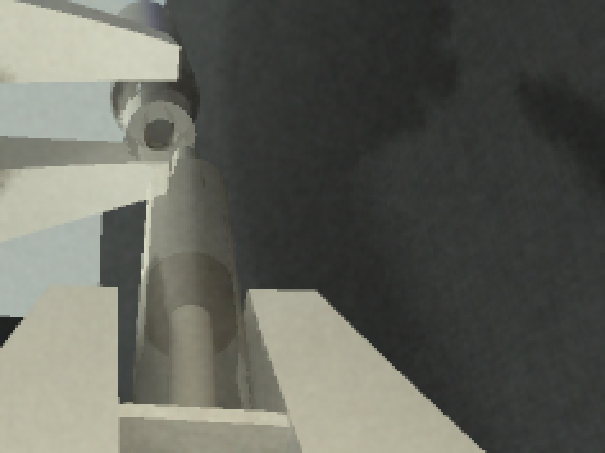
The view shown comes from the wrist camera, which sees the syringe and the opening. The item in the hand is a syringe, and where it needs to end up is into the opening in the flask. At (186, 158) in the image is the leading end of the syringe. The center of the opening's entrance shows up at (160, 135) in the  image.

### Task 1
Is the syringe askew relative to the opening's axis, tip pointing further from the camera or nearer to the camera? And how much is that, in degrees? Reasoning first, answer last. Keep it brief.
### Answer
If it were straight, the syringe would be seen about 21° from end-on
It's seen about 23° from end-on
Its back end leans 23 - 21 = 2° further from the camera, so its tip points nearer to the camera
Answer: 2° nearer
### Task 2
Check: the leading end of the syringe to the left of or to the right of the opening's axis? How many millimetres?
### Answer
3.5 mm right
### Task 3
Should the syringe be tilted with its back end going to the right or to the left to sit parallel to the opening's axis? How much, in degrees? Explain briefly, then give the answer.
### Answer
Tip at (186, 158)
50 mm back along its center line: (191, 369)
If it were straight, that would be at (229, 347)
The difference has a component of 41.4 px to the left
At about 10.74 px/mm, that's 41.4 / 10.74 = 3.9 mm
Its back end leans asin(3.9 / 50) = 4° that way, so its tip points to the right
Answer: 4° right
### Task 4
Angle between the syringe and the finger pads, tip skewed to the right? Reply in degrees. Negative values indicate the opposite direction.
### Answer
4
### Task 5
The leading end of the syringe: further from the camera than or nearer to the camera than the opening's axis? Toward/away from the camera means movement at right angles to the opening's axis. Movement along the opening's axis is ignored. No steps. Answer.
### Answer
nearer
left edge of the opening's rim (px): (143, 138)
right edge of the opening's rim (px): (177, 132)
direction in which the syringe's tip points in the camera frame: [0.03, -0.43, 0.90]
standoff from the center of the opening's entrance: 28.6 mm
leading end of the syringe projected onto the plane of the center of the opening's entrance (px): (174, 104)
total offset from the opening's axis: 6.4 mm
